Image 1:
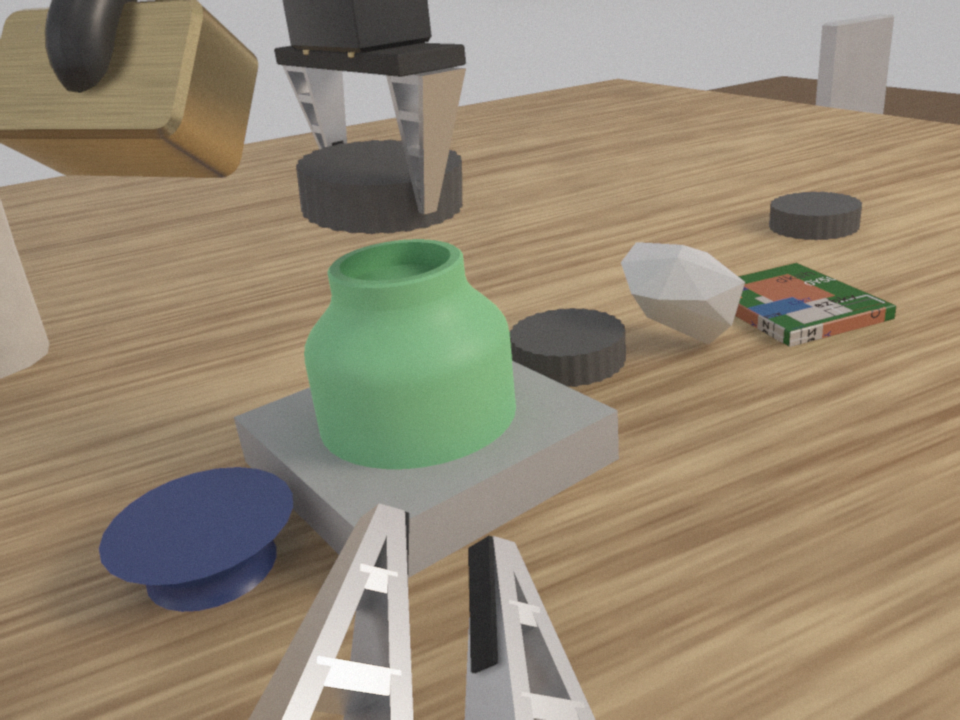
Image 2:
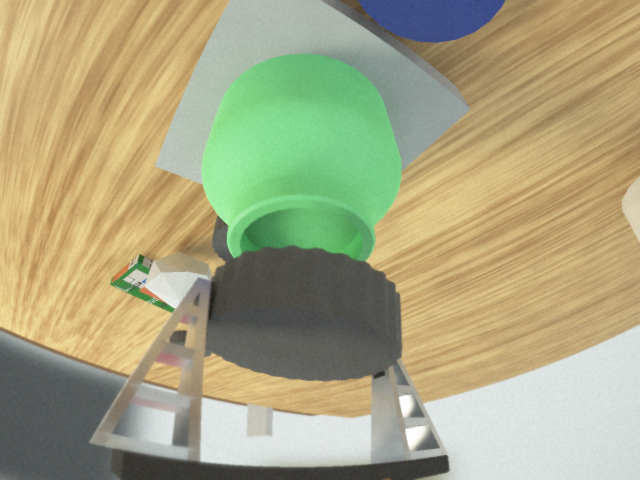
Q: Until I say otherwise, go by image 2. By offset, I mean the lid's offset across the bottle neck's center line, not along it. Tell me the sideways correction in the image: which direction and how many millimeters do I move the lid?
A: Left, 0.9 mm

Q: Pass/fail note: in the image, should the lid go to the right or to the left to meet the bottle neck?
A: To the left

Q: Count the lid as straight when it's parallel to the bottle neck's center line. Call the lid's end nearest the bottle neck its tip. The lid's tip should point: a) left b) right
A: a

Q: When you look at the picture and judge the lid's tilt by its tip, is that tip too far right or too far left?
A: The tip is too far right.

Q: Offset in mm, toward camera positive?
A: 1.4 mm
